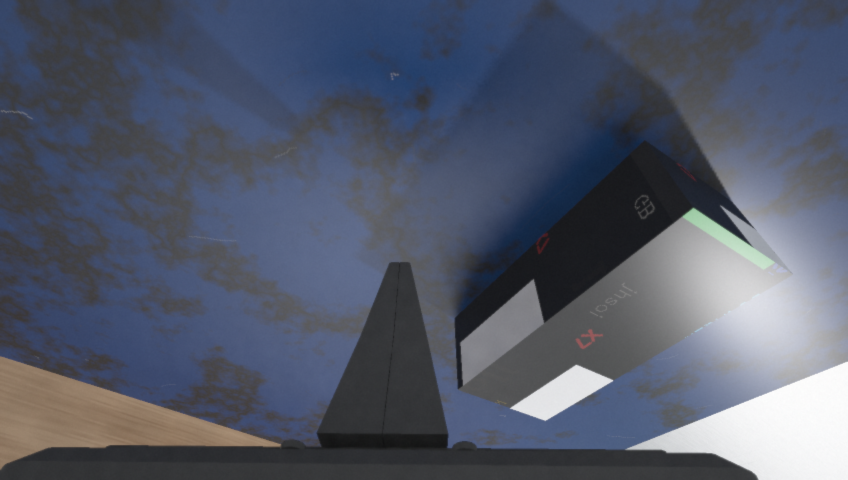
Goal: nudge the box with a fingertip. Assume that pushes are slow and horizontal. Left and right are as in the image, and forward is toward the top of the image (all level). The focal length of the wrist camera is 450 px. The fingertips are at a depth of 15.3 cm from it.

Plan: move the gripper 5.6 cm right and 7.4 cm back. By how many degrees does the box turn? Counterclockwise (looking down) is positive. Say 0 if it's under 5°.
29

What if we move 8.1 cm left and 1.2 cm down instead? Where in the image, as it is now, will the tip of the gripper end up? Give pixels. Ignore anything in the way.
(178, 240)
